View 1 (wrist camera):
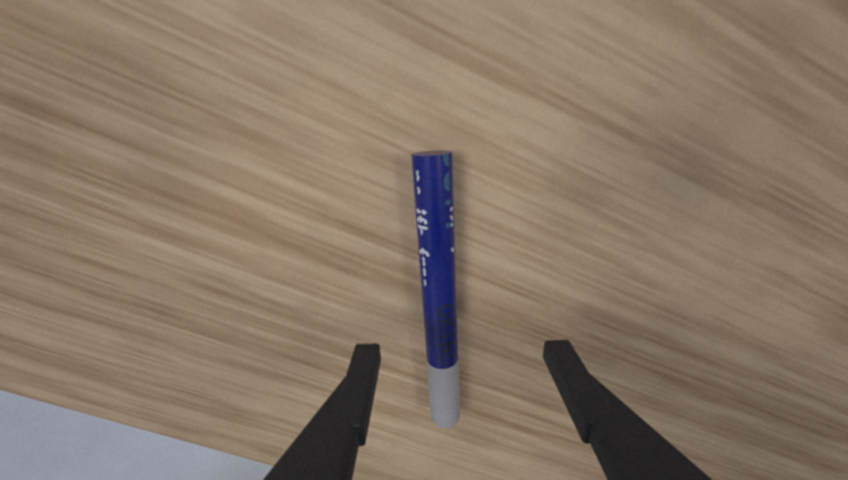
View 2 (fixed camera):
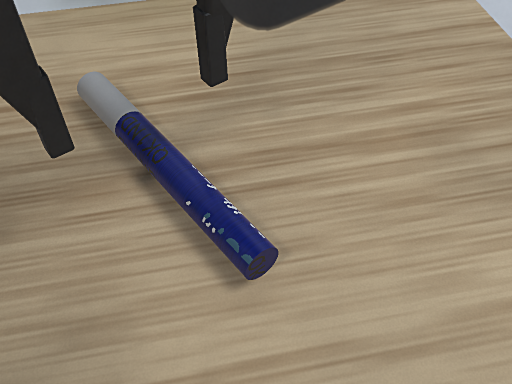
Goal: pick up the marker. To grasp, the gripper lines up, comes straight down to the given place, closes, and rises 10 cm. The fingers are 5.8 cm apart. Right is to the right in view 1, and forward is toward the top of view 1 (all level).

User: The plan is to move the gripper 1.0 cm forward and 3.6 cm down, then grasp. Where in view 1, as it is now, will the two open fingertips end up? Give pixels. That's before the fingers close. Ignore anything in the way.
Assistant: (390, 278) and (518, 275)

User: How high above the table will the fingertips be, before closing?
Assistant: 0.7 cm

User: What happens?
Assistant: It's held firmly, and lifts cleanly.
